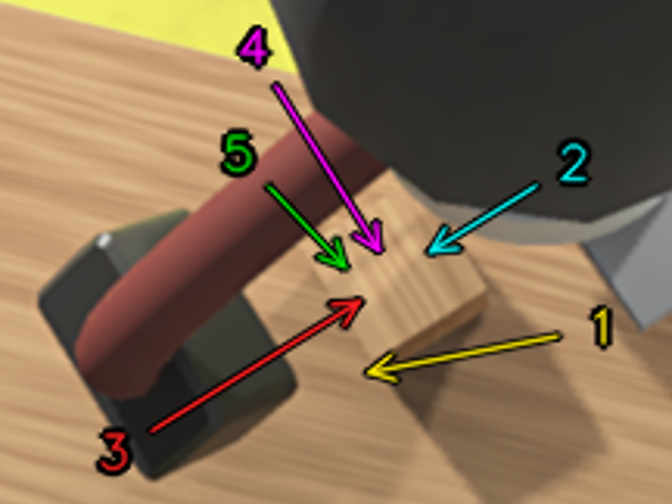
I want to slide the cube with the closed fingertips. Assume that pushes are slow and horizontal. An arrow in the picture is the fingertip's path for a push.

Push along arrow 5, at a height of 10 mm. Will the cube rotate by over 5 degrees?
Yes.
